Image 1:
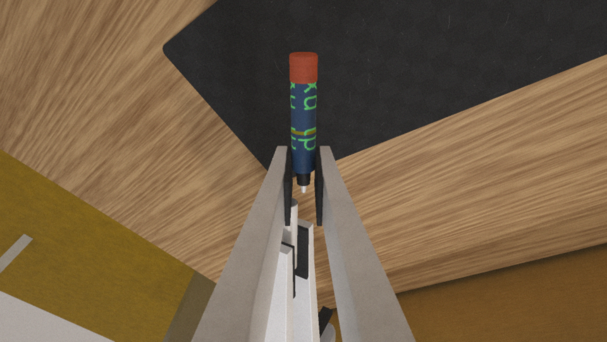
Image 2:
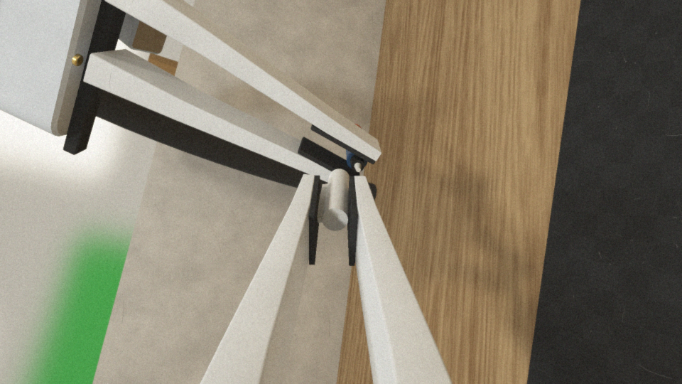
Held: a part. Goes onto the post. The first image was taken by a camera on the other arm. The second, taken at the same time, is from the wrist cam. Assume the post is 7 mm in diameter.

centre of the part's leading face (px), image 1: [287, 201]
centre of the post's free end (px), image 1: [303, 191]
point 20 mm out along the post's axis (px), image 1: [303, 225]
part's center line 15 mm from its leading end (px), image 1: [287, 228]
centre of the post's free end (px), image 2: [358, 169]
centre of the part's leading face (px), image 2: [339, 178]
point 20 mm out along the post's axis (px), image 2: [360, 188]
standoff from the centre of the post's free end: 1.9 mm
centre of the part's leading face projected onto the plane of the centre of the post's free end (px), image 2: [339, 176]
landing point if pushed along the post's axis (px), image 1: [287, 198]
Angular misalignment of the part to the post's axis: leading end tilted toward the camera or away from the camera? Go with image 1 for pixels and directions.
away
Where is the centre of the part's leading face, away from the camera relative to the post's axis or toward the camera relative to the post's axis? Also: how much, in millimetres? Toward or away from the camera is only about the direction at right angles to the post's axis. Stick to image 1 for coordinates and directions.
toward, 5.8 mm
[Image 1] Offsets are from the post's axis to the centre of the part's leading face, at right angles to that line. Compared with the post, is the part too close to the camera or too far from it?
Too close
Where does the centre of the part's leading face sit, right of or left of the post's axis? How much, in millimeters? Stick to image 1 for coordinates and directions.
left, 7.6 mm
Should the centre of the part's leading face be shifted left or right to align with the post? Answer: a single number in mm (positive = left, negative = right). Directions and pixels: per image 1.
-7.6
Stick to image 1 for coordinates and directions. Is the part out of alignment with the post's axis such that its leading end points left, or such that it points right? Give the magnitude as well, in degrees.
right, 1°
